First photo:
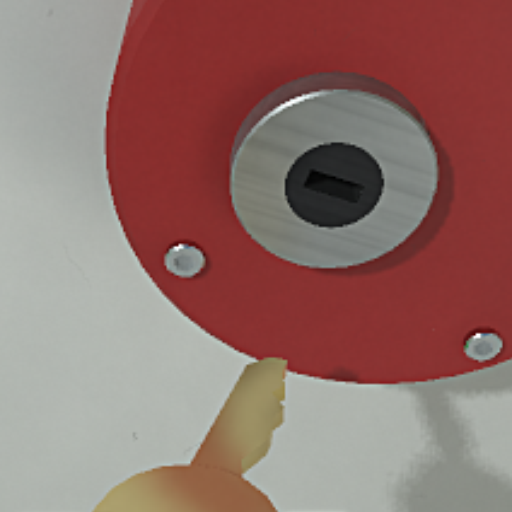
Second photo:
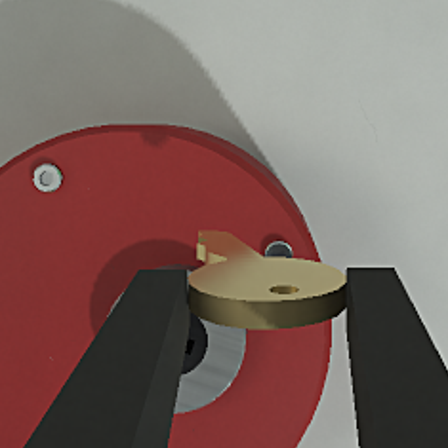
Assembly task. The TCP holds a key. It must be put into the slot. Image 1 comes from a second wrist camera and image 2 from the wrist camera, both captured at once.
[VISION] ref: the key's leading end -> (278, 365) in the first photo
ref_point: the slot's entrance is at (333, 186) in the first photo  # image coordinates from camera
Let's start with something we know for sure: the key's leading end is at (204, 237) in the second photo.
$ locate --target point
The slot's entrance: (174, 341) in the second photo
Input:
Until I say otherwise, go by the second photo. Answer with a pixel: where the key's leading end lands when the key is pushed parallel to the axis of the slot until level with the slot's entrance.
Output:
(209, 228)
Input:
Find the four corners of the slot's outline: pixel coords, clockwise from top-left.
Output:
(157, 328), (195, 340), (190, 355), (152, 342)
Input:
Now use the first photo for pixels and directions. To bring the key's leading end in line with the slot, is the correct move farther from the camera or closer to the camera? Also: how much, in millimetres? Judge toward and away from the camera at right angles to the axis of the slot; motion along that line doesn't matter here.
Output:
Closer, 21.5 mm
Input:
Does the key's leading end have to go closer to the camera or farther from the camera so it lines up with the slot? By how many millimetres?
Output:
Closer, 21.5 mm
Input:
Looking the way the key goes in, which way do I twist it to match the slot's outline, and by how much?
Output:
Clockwise, 19°
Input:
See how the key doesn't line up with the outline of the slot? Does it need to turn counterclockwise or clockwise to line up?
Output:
clockwise
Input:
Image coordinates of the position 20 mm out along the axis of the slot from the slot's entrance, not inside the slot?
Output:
(347, 271)
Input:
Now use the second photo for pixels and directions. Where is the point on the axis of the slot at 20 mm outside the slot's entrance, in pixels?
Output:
(158, 375)
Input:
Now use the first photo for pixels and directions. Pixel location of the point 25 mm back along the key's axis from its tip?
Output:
(217, 483)
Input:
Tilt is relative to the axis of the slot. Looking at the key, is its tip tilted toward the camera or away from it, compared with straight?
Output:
away
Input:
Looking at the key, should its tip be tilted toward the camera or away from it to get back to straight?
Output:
toward
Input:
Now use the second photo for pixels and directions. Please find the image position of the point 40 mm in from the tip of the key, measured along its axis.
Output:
(278, 298)
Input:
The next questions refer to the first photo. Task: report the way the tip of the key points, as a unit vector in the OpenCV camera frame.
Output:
[0.35, -0.50, 0.79]
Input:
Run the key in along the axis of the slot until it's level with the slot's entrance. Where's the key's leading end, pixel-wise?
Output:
(275, 313)
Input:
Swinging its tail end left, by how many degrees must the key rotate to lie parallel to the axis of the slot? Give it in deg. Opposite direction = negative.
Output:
-19
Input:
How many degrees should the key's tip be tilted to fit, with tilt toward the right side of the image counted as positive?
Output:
-19°
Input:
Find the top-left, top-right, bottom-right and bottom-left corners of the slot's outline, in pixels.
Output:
(311, 169), (365, 186), (356, 203), (302, 186)
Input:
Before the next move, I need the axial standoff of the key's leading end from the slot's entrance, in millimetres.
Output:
12.1 mm
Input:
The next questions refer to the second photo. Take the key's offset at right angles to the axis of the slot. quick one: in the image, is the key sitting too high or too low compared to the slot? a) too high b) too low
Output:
a
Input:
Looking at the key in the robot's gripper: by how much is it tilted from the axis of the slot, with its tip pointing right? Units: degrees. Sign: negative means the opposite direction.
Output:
-20
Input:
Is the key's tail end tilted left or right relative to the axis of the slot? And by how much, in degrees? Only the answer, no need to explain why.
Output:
Right, 20°
